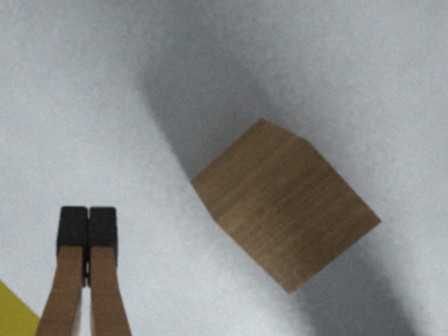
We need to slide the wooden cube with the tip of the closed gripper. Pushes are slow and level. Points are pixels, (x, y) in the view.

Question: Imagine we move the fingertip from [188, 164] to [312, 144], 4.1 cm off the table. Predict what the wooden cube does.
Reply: It slides, and turns clockwise by about 30° (seen from above).

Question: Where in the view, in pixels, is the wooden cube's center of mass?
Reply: [274, 199]
